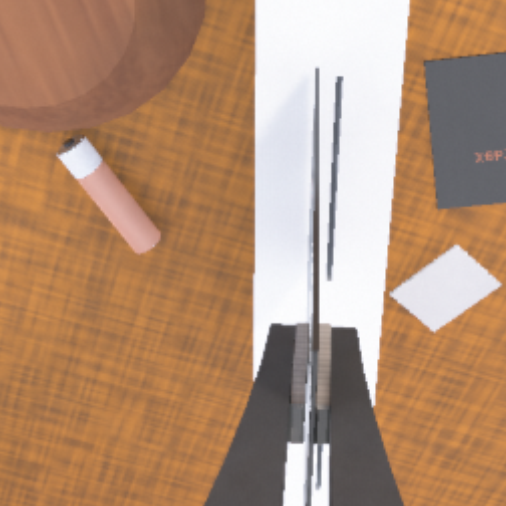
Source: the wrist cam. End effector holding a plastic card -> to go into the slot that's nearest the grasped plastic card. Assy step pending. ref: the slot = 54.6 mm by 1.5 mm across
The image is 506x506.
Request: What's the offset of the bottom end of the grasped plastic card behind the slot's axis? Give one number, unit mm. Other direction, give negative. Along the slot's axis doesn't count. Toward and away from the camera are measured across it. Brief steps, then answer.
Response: Tip at (313, 175), slot at (333, 184)
Gap along the axis ≈ 1.8 mm
Pushed straight in, it lands at (313, 170)
Its miss has a component of 12.9 px toward the viewer
Scale that way ≈ 3.77 px/mm
Offset = 12.9 / 3.77 = 3.4 mm
=> -3.4
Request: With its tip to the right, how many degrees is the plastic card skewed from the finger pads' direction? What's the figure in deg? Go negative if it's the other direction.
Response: -1
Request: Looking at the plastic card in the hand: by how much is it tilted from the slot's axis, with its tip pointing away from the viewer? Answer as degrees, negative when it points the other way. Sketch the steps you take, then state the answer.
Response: If it were straight, the plastic card would be seen about 33° from end-on
It's seen about 33° from end-on
Its rear end leans 33 - 33 = 0°
=> 0
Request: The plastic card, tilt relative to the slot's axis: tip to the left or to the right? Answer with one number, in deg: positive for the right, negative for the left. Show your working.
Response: Tip at (313, 175)
50 mm back along its center line: (311, 326)
If it were straight, that would be at (305, 323)
The difference has a component of 6.4 px to the right
At about 5.49 px/mm, that's 6.4 / 5.49 = 1.2 mm
Its rear end leans asin(1.2 / 50) = 1° that way, so its tip points to the left
=> -1
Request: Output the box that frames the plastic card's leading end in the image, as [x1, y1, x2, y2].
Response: [307, 72, 319, 266]
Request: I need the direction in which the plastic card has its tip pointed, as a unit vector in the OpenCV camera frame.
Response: [0.03, -0.55, 0.84]
